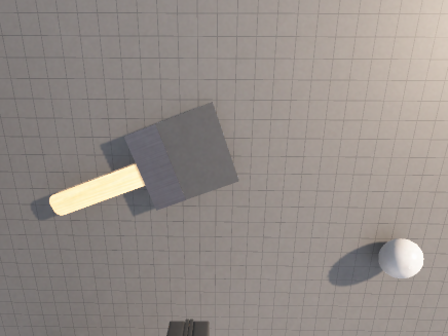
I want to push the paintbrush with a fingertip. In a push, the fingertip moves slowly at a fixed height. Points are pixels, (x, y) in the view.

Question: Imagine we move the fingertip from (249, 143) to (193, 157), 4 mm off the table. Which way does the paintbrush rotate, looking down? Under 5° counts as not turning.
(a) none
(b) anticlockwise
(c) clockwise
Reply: a

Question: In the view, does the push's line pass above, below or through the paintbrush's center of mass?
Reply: Through it

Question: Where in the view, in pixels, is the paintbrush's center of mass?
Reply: (155, 168)

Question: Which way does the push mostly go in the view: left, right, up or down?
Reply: left
